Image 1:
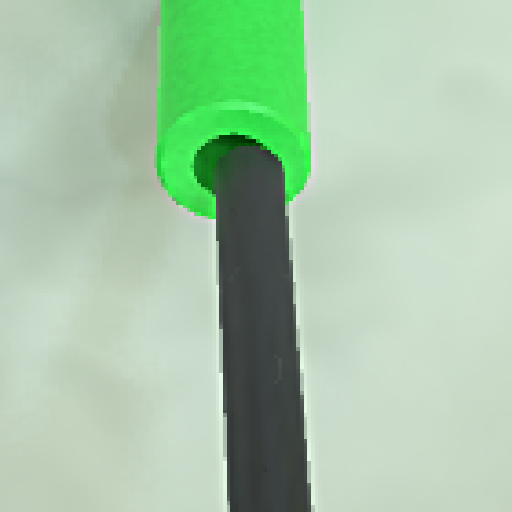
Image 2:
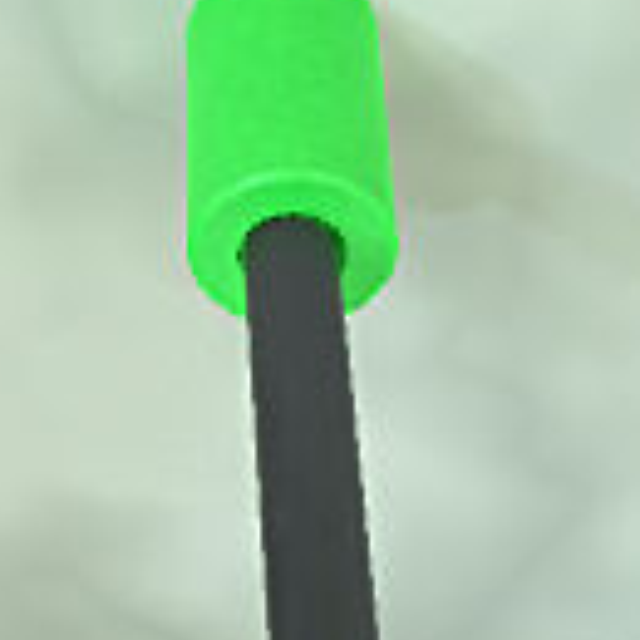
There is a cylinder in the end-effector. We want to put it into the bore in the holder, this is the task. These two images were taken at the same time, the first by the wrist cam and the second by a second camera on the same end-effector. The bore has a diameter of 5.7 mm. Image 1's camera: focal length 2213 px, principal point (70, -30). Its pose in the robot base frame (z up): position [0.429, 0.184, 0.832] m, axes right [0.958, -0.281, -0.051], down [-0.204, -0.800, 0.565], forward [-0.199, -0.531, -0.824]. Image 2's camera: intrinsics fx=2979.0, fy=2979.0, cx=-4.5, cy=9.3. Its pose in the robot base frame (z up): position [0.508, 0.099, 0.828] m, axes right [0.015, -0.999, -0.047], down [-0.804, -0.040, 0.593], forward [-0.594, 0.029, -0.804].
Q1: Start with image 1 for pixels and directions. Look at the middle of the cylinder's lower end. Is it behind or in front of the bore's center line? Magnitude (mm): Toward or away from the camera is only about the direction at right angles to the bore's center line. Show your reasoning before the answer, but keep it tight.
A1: Image 1: leading end at (249, 173), bore at (233, 166)
Image 2: leading end at (290, 255), bore at (292, 255)
Let g be the gap along the axis, d the offset away from image 1's camera, and s the offset to the right in image 1
s ≈ 1.1 mm
In image 1 it looks 0.5 mm out along the axis: 0.63 g + 0.77 d = 0.5
In image 2 it looks -0.1 mm across the axis (right is positive): 0.94 d + 0.33 s = -0.1
Solving: g = 1.4 mm, d = -0.5 mm
Answer: in front, 0.5 mm
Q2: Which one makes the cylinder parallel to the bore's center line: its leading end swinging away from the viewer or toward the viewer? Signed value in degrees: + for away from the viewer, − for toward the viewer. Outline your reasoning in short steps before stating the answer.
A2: If it were straight, the cylinder would be seen about 40° from end-on
It's seen about 41° from end-on
Its tail end leans 41 - 40 = 1° away from the viewer, so its leading end points toward the viewer
Answer: 1
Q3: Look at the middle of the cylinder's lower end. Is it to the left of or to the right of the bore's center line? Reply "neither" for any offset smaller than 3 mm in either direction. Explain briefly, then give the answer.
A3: Leading end at (249, 173), bore at (233, 166)
Gap along the axis ≈ 1.4 mm
Pushed straight in, it lands at (248, 160)
Its miss has a component of 15.3 px to the right
Scale that way ≈ 14.4 px/mm
Offset = 15.3 / 14.4 = 1.1 mm
Answer: neither
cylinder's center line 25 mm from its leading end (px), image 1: (265, 445)
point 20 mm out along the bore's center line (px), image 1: (236, 371)
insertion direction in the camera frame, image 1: [0.05, -0.56, 0.82]
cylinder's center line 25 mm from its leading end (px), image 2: (321, 621)
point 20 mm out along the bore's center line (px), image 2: (307, 540)
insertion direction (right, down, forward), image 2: [0.05, -0.59, 0.80]
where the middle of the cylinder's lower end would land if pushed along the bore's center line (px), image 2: (289, 237)
